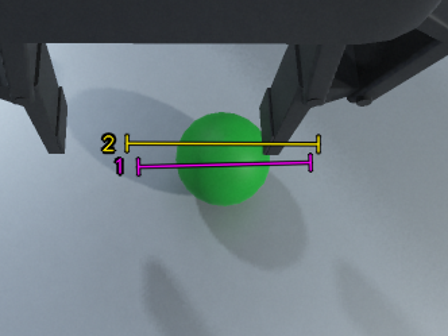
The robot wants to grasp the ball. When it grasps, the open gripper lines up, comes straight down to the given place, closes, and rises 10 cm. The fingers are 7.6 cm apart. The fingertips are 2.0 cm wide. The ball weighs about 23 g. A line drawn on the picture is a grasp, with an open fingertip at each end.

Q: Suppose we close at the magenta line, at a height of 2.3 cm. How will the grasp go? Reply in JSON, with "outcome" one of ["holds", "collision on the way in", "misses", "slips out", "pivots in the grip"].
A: {"outcome": "holds"}
